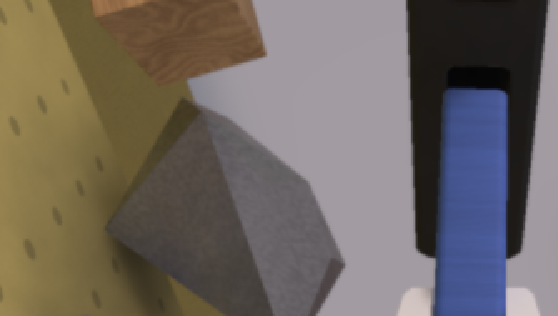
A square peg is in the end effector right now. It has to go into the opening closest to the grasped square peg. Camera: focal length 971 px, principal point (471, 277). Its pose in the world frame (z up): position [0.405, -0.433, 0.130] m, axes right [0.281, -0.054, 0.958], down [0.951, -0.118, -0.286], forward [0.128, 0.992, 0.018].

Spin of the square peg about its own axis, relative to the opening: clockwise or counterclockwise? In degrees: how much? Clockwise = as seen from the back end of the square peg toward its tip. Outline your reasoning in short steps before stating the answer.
Across its tip, its midline runs from (447, 105) to (501, 107)
Matched to the opening, that would run from (447, 106) to (501, 107)
So it's rolled about 1° clockwise
Final answer: Clockwise, 1 deg
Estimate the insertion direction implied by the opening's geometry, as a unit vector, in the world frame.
[-0.69, 0.68, 0.25]
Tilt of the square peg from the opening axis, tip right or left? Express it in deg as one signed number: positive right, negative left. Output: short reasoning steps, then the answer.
Tip at (474, 106)
30 mm back along its center line: (470, 263)
If it were straight, that would be at (473, 249)
The difference has a component of 2.8 px left
At about 6.65 px/mm, that's 2.8 / 6.65 = 0.4 mm
Its back end leans asin(0.4 / 30) = 1° that way, so its tip points right
Final answer: +1
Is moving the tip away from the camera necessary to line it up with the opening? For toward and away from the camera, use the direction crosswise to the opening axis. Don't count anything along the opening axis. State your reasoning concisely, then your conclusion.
Tip at (474, 106), opening at (477, 91)
Gap along the axis ≈ 8.1 mm
Pushed straight in, it lands at (474, 73)
Its miss has a component of 17.9 px toward the camera
Scale that way ≈ 4.33 px/mm
Offset = 17.9 / 4.33 = 4.1 mm
Final answer: Yes
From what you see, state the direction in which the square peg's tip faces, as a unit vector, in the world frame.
[-0.77, 0.57, 0.28]
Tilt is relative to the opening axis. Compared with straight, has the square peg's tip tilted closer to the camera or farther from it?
Closer to the camera.
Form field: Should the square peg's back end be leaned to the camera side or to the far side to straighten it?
The back end should be leaned 8° to the camera side.
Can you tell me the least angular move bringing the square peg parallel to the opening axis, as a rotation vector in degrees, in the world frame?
[-3, 0, -7]
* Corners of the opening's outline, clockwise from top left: (447, 67), (510, 69), (507, 114), (447, 113)
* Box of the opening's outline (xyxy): [447, 67, 510, 114]
